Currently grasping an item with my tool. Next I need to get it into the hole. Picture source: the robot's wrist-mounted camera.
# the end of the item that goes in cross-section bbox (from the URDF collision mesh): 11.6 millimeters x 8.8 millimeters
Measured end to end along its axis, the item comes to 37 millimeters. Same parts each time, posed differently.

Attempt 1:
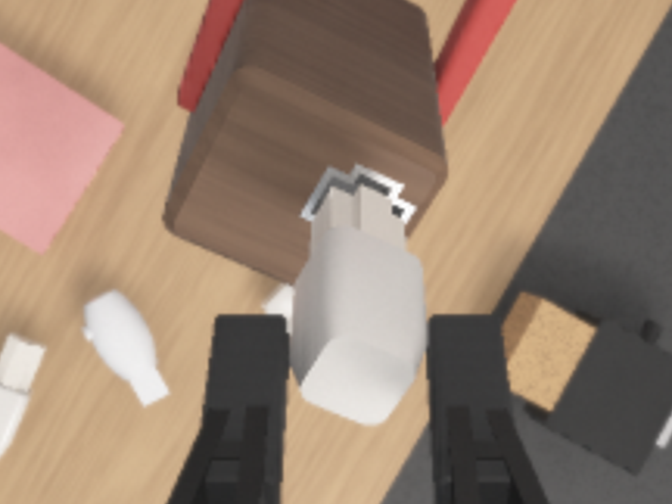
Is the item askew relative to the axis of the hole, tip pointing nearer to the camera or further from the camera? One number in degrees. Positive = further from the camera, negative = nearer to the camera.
0
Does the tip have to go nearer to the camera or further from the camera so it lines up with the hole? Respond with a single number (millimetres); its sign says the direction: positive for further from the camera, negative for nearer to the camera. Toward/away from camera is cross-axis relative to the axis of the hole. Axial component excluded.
0.0
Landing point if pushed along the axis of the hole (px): (357, 211)

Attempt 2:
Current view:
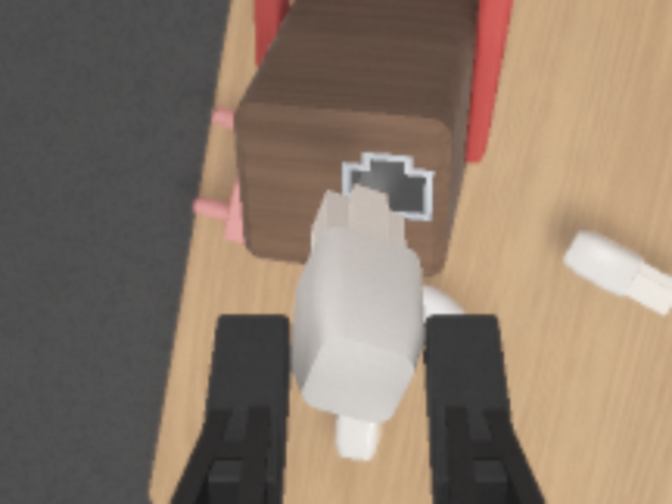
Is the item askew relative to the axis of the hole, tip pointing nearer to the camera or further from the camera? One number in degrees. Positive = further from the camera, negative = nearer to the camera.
7
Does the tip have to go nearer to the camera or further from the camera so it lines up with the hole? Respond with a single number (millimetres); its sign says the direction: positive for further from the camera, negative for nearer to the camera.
4.8
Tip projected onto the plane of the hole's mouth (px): (376, 161)

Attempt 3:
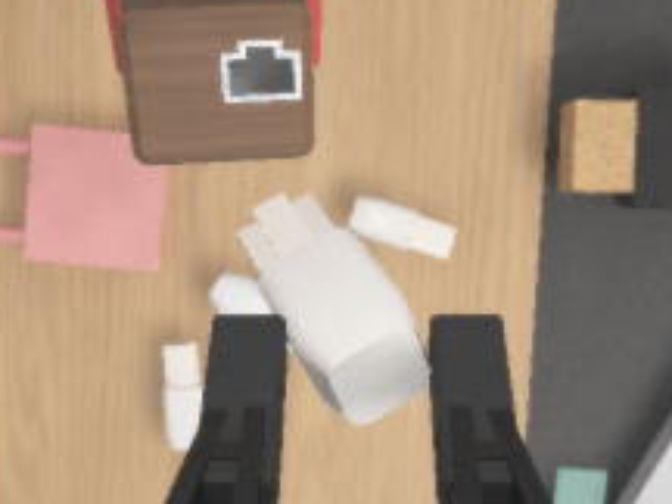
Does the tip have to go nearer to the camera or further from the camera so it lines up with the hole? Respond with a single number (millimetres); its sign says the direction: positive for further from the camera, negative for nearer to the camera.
0.0
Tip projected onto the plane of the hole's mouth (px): (261, 76)
